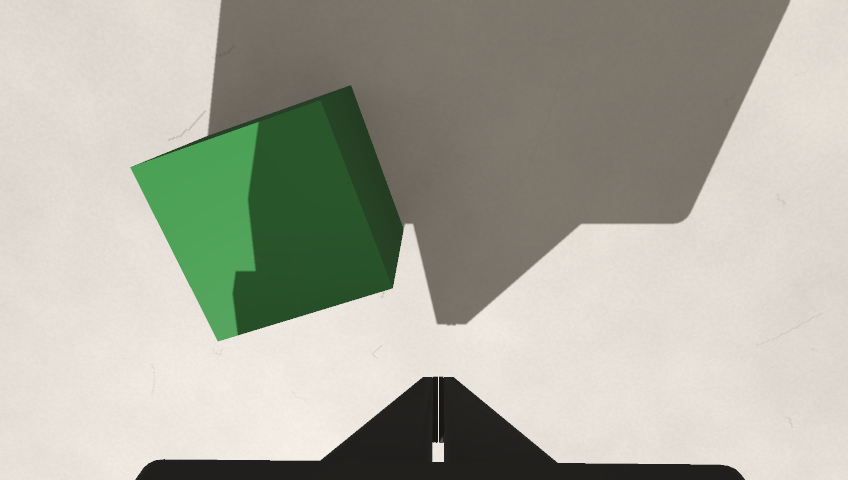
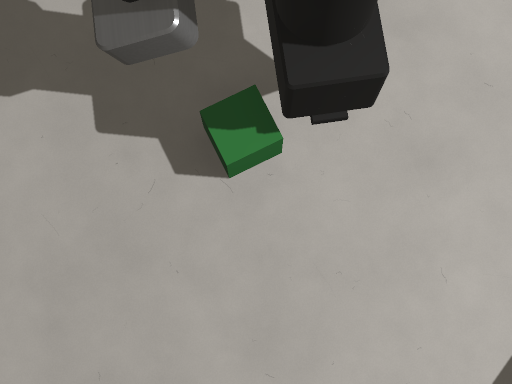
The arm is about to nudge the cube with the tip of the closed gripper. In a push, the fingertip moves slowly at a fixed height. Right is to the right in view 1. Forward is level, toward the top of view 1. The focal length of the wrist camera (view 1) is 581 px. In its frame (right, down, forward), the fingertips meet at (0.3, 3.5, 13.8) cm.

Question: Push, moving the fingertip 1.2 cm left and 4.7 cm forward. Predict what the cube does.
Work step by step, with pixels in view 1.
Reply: The push goes from (438, 386) to (385, 195).
In view 1, it goes mostly up.
The center of mass is at (289, 203). Projected to the push's height, it's at (294, 198).
The push's line passes right of the center of mass.
Pushing up, right of the center of mass, turns it counterclockwise.
Answer: It slides, and turns counterclockwise by about 40° (seen from above).

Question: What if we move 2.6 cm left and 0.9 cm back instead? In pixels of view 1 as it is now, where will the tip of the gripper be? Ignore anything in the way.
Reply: (333, 415)
